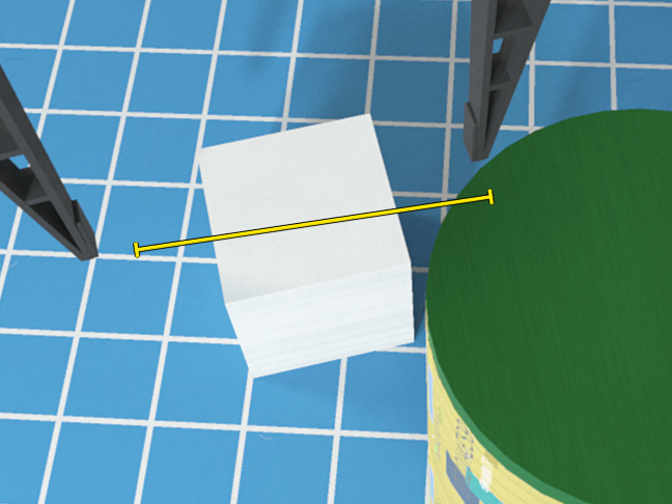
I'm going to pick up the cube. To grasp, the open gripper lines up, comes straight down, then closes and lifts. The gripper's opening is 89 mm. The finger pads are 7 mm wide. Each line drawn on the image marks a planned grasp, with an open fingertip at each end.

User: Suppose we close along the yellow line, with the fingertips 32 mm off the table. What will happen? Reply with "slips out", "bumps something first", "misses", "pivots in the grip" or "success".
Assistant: success
